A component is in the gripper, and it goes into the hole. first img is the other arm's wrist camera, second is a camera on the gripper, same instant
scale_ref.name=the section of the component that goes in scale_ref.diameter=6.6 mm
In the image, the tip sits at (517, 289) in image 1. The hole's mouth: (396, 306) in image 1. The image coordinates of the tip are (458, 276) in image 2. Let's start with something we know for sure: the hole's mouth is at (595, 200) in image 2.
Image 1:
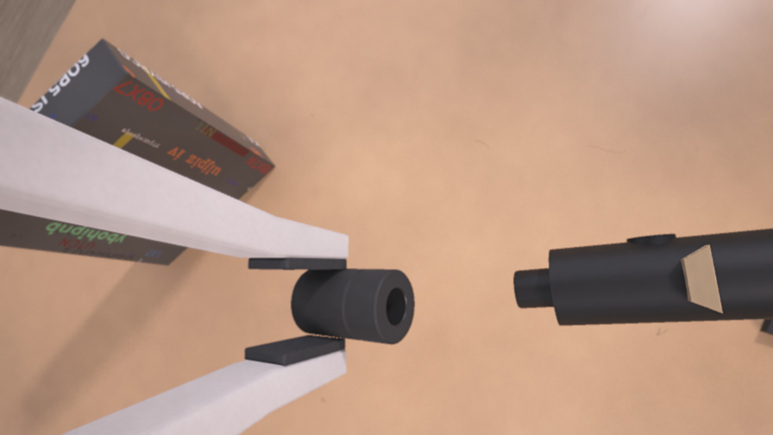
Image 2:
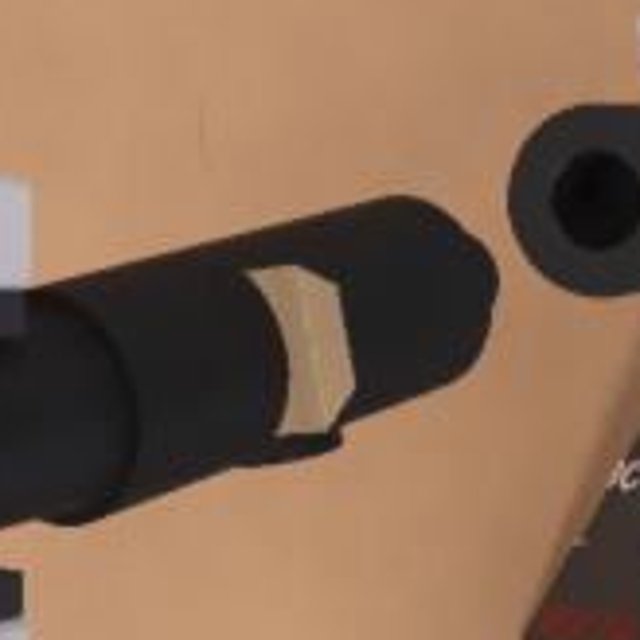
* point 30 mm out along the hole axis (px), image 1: (547, 317)
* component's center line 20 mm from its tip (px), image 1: (648, 281)
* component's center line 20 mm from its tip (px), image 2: (277, 334)
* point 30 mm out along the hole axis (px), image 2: (419, 212)
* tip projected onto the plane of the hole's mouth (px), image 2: (599, 257)
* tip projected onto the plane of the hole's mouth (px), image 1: (398, 284)
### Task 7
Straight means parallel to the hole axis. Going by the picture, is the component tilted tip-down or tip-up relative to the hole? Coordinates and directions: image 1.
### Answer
tip-down
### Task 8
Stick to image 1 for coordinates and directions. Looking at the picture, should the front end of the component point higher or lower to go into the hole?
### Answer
higher
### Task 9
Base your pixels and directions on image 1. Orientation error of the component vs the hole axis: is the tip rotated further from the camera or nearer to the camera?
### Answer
nearer
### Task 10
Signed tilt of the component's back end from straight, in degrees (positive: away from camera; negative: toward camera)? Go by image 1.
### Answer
+6.9°
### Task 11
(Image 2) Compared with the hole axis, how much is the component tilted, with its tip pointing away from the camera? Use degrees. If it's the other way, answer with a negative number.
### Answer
-7.2
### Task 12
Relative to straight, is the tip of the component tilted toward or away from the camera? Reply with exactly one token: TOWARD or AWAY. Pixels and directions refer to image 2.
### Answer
TOWARD
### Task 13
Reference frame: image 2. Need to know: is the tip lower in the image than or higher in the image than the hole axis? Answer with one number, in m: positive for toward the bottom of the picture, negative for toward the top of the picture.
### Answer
0.0044
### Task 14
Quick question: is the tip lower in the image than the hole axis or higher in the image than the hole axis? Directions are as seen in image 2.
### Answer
lower
